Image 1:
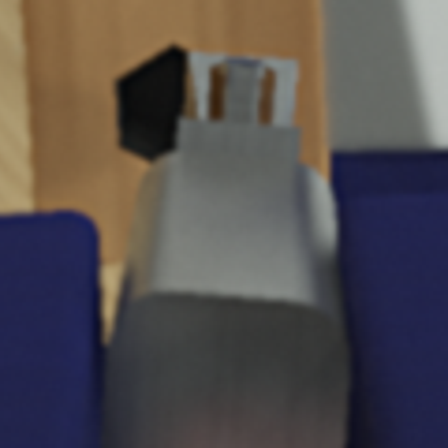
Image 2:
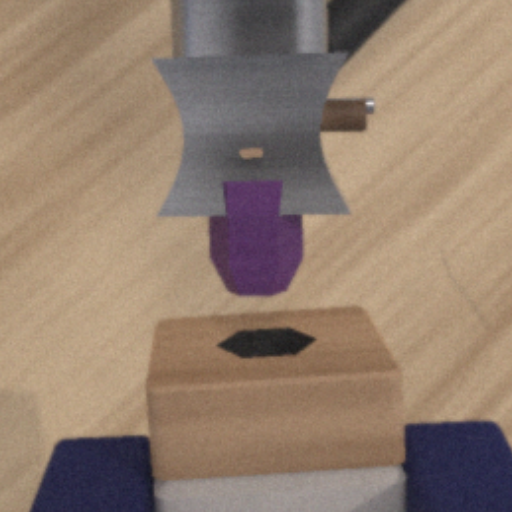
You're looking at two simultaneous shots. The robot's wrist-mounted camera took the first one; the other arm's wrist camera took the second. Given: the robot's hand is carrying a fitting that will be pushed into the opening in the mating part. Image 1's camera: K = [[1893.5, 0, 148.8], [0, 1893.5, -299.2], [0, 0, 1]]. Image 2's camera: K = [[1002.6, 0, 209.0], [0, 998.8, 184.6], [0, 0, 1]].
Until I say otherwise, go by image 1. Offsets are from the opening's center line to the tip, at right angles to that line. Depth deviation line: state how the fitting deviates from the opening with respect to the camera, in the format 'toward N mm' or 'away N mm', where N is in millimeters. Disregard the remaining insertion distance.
away 0.7 mm
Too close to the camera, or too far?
Too far.
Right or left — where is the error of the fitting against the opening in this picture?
Right
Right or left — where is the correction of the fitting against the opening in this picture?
Left
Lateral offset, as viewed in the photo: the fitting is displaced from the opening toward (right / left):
Right
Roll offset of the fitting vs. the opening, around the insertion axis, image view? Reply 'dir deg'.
cw 6
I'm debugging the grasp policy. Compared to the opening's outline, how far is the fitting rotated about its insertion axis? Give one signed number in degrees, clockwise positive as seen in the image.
6°
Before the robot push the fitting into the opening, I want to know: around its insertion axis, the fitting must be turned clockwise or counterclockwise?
Counterclockwise
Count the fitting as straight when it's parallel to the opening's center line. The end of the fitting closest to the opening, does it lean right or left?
It leans right.
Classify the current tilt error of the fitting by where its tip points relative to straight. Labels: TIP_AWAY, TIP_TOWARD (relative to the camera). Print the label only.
TIP_AWAY
